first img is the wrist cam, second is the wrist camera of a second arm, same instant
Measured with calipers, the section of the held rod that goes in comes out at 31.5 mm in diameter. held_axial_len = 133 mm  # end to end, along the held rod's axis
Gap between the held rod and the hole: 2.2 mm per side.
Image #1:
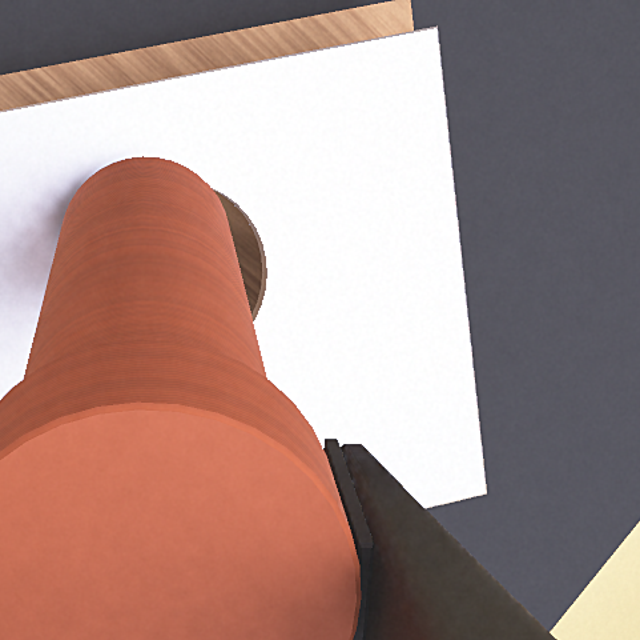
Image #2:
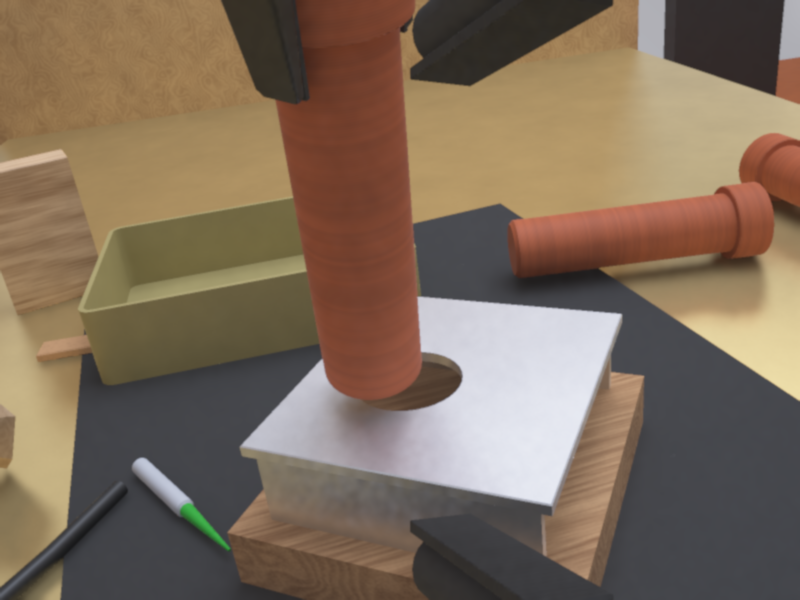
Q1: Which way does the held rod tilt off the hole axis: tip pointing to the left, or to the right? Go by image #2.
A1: left
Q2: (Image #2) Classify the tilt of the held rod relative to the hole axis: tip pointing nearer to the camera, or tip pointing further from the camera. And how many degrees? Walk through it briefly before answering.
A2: If it were straight, the held rod would be seen about 59° from end-on
It's seen about 45° from end-on
Its rear end leans 59 - 45 = 14° nearer to the camera, so its tip points further from the camera
Final answer: 14° further
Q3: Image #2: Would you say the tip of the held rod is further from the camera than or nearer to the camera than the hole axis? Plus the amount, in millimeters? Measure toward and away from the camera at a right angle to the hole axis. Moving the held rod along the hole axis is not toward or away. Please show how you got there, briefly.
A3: Image #2: tip at [373, 367], hole at [408, 379]
Image #1: tip at [145, 240], hole at [178, 276]
Let g be the gap along the axis, d the offset away from image #2's camera, and s the offset to the right in image #2
s ≈ -10.8 mm
In image #2 it looks 5.3 mm out along the axis: 0.85 g + 0.53 d + 0.01 s = 5.3
In image #1 it looks -3.5 mm across the axis (down is positive): -0.9 d + 0.43 s = -3.5
Solving: g = 7.2 mm, d = -1.3 mm
Final answer: 1.3 mm nearer
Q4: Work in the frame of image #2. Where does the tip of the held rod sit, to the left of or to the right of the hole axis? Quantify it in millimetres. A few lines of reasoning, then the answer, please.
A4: Tip at [373, 367], hole at [408, 379]
Gap along the axis ≈ 7.3 mm
Pushed straight in, it lands at [376, 386]
Its miss has a component of 32.7 px to the left
Scale that way ≈ 3.04 px/mm
Offset = 32.7 / 3.04 = 10.8 mm
Final answer: 10.8 mm left
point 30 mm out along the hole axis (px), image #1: [213, 293]
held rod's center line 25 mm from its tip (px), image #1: [145, 277]
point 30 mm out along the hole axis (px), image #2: [397, 298]
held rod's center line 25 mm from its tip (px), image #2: [366, 310]
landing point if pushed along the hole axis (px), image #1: [138, 237]
